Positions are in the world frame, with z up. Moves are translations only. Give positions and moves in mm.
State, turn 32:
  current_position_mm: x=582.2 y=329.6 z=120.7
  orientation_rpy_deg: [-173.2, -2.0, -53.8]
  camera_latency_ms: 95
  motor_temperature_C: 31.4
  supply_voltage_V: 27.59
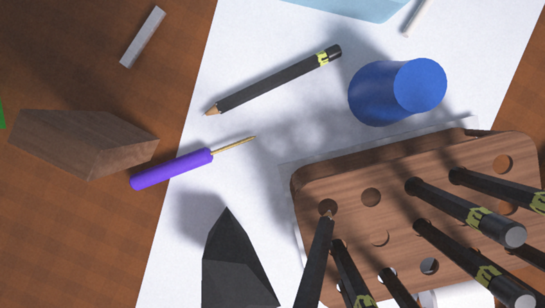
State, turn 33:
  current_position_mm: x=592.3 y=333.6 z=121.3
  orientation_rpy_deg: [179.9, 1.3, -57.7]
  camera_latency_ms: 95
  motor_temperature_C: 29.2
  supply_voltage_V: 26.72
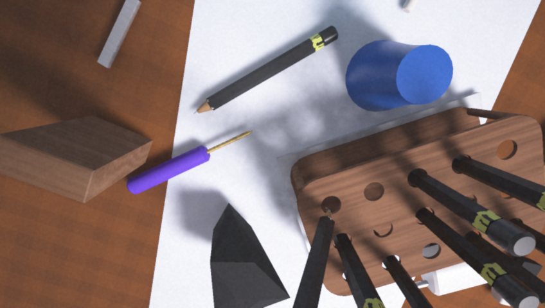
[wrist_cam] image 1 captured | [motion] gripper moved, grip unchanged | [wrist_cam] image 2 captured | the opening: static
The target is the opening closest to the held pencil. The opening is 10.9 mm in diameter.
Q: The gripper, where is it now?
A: x=592.3 y=333.6 z=121.3

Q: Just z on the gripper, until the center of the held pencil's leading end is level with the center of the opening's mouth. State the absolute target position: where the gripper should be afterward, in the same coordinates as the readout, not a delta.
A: x=592.3 y=333.6 z=121.0

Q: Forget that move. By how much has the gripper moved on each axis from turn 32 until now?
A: x=10.1 y=4.0 z=0.6

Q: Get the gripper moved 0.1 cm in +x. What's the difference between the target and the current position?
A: x=1.0 y=0.0 z=0.0
